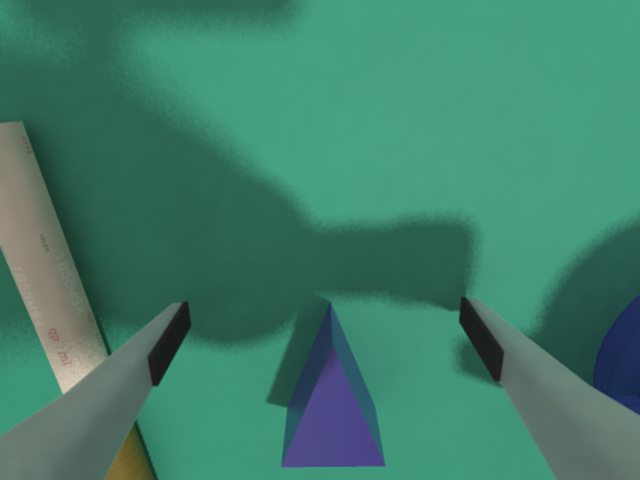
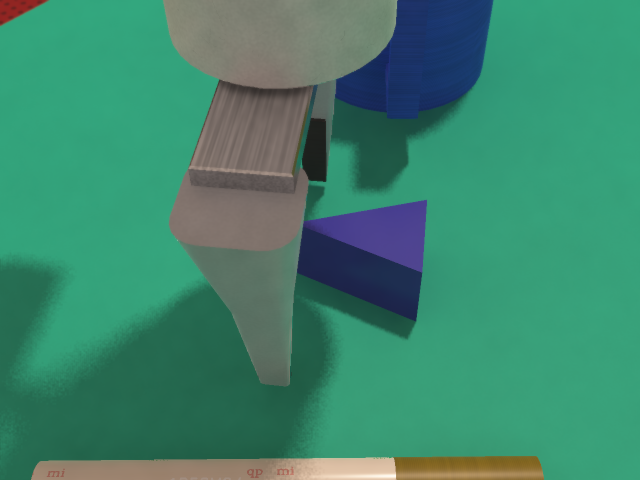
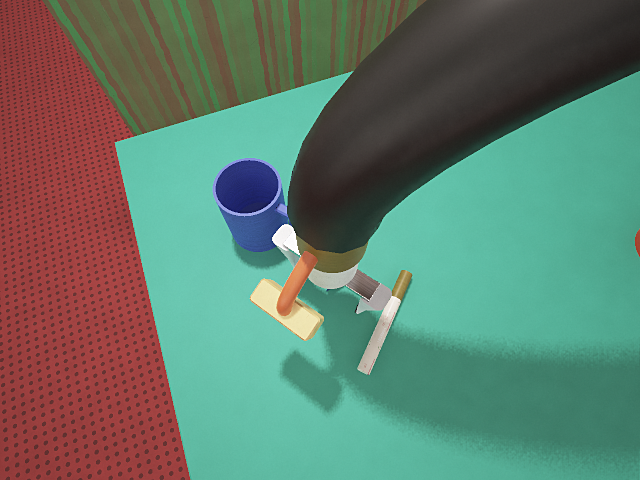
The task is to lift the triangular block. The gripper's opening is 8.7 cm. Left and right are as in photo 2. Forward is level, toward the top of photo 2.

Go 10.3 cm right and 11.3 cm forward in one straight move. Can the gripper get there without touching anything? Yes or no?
No
